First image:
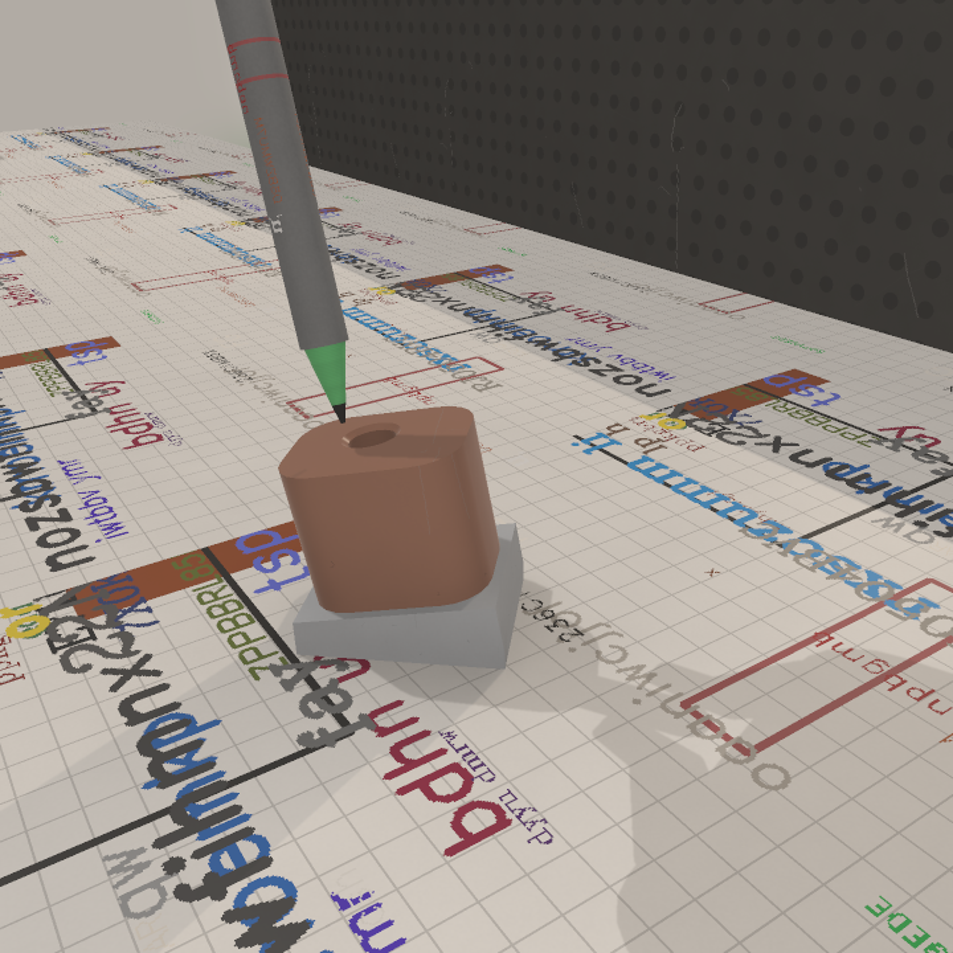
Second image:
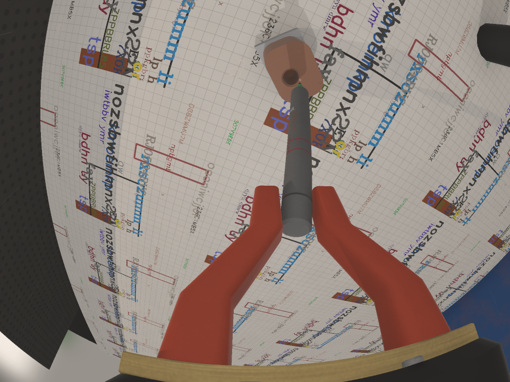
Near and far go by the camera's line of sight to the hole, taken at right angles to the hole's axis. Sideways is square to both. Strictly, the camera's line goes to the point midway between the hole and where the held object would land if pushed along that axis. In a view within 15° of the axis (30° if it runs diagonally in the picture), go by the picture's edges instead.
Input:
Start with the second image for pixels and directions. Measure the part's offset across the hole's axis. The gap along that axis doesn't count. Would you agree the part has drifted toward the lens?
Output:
No

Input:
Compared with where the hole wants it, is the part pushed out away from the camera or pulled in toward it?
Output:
Pushed out

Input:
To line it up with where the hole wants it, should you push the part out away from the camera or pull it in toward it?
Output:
Pull in

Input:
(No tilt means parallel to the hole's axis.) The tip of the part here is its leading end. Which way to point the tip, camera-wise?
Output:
Away from the camera.

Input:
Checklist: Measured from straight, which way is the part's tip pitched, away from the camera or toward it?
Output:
The tip is pitched 1.8° toward the camera.

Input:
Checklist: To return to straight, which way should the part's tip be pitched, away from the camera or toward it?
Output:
The tip should be pitched 1.8° away from the camera.

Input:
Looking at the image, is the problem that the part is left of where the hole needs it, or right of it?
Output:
It's right of it.

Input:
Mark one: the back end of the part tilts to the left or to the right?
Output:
left
